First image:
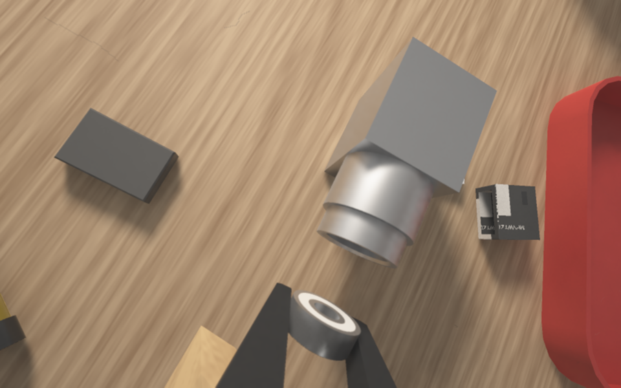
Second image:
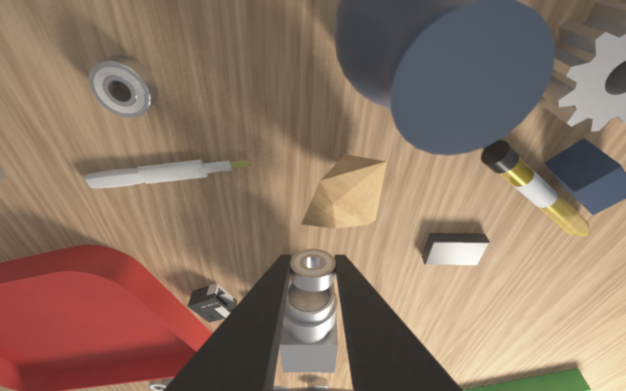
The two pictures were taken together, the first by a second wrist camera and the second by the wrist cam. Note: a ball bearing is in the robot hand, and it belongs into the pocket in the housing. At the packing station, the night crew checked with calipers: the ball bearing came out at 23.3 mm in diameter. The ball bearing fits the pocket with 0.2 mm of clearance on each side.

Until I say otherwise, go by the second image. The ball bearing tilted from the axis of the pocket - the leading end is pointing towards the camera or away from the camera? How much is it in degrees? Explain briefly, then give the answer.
Leading end at (312, 275)
10 mm back along its center line: (312, 259)
If it were straight, that would be at (313, 262)
The difference has a component of 3.6 px away from the camera
At about 1.61 px/mm, that's 3.6 / 1.61 = 2.2 mm
Its rear end leans asin(2.2 / 10) = 13° that way, so its leading end points towards the camera
Final answer: 13 degrees towards
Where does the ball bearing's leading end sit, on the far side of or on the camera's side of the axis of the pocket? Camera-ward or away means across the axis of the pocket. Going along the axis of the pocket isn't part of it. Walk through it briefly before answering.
The second image: leading end at (312, 275), pocket at (308, 291)
The first image: leading end at (326, 310), pocket at (355, 249)
Let g be the gap along the axis, d the offset away from the second image's camera, and s the offset to the right in the second image
s ≈ 2.2 mm
In the second image it looks 7.8 mm out along the axis: 0.55 g + 0.84 d - 0.01 s = 7.8
In the first image it looks 20.9 mm out along the axis: 0.99 g + 0.12 d - 0.04 s = 20.9
Solving: g = 21.8 mm, d = -5.0 mm
Final answer: Camera's side
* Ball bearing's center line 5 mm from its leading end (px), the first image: (319, 325)
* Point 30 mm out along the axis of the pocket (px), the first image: (317, 335)
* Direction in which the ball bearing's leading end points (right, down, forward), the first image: [0.46, -0.89, 0.00]
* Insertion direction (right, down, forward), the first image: [0.43, -0.87, 0.22]
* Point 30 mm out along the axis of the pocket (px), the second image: (308, 257)
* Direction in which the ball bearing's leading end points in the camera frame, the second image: [0.00, 0.89, 0.45]
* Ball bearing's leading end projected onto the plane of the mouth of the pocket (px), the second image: (312, 298)
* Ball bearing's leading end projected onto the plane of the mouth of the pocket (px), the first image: (354, 247)
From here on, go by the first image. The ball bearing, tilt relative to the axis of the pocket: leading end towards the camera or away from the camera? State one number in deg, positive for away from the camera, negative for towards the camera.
-12
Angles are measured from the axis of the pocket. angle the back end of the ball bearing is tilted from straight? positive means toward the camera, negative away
-12°
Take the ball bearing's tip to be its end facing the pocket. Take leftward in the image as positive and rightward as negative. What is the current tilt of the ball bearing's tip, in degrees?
-4°
